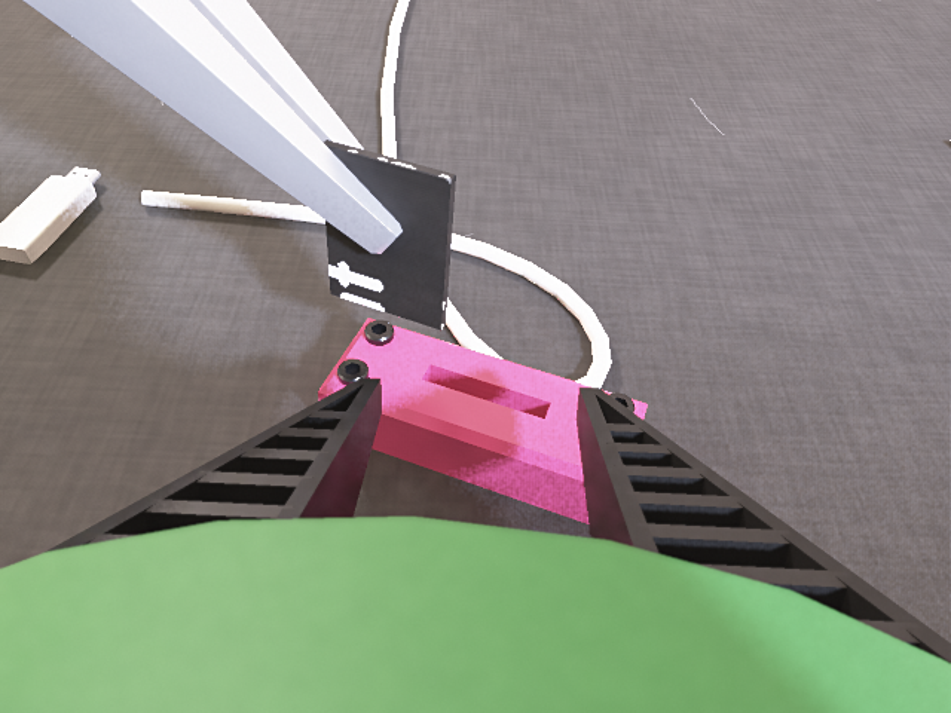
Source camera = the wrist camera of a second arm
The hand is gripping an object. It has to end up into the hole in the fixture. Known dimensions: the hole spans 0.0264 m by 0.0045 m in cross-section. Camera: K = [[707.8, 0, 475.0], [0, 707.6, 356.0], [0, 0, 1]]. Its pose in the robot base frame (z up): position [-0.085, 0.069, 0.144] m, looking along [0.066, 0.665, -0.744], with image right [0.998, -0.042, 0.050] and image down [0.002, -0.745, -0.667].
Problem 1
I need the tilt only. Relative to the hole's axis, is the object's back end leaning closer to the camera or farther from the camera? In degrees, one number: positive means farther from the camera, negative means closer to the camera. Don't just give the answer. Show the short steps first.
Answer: If it were straight, the object would be seen about 46° from end-on
It's seen about 51° from end-on
Its back end leans 51 - 46 = 5° farther from the camera, so its bottom points closer to the camera
Answer: +5
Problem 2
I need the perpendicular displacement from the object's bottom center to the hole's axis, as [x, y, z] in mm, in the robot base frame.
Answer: [19.7, -9.3, 0.0]
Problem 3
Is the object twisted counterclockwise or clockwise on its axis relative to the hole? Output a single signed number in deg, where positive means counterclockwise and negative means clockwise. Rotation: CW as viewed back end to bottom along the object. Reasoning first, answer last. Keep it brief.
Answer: Across its bottom, its midline runs from (333,292) to (443,328)
Matched to the hole, that would run from (332,293) to (444,326)
So it's rolled about 2° clockwise
Answer: -2
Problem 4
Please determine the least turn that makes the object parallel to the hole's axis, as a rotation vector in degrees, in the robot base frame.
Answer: [6, -2, 0]
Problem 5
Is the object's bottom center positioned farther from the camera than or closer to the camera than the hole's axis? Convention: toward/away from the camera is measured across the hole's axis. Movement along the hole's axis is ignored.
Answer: farther
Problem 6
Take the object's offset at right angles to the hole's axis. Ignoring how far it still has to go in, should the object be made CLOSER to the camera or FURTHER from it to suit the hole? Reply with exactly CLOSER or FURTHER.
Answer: CLOSER
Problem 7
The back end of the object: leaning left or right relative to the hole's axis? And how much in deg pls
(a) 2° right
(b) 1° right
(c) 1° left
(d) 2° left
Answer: a
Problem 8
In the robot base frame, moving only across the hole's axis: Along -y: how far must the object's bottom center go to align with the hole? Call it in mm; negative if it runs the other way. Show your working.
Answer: Move right ≈ 19.8 mm, along [1.00, -0.02, 0.00]
Move farther from the camera ≈ -8.9 mm, along [0.02, 1.00, 0.00]
y: 19.8 × -0.02 + -8.9 × 1.0 = -9.3 mm
Answer: +9.3
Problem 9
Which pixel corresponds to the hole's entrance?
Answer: (485,391)
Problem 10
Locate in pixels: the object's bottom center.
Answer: (387,309)
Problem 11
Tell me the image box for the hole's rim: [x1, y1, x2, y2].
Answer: [421, 364, 551, 419]
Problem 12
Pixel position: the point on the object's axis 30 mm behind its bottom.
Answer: (387,169)
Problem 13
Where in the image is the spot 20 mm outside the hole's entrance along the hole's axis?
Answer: (492,321)
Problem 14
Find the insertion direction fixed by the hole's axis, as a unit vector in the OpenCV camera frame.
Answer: [-0.05, 0.67, 0.74]
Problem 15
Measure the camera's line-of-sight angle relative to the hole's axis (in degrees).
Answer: 39°
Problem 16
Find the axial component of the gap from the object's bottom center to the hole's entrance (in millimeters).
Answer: 13.8 mm
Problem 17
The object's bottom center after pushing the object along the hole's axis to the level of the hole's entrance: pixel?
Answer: (390,356)
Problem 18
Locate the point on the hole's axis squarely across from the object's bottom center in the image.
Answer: (490,344)
